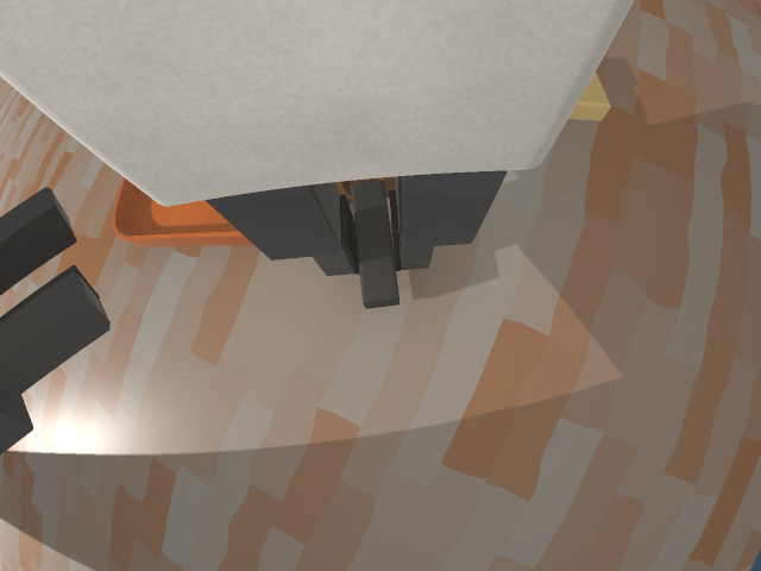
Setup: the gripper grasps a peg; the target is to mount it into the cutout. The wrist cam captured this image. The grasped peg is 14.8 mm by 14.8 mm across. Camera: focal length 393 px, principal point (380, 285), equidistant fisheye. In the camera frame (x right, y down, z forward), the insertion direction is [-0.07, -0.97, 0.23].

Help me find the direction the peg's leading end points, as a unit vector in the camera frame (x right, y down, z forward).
[-0.11, -0.97, 0.23]
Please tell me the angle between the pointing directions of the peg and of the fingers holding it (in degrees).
89
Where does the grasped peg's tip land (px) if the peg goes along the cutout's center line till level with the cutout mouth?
(368, 186)
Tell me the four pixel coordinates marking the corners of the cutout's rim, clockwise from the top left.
(340, 181), (377, 175), (385, 192), (351, 197)
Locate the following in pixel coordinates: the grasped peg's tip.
(368, 189)
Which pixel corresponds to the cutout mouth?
(363, 186)
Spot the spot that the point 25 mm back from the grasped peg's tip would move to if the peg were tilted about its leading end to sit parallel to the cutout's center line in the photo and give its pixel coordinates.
(372, 241)
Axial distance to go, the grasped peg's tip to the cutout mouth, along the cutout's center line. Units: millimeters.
1.7 mm
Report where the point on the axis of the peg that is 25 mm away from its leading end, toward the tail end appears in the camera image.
(374, 240)
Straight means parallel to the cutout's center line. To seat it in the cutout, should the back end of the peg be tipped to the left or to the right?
left
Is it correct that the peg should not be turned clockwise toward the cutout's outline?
Yes
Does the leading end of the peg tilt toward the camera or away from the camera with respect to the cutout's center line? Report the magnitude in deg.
1° away
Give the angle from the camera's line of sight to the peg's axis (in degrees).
62
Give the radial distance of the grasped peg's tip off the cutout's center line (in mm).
2.2
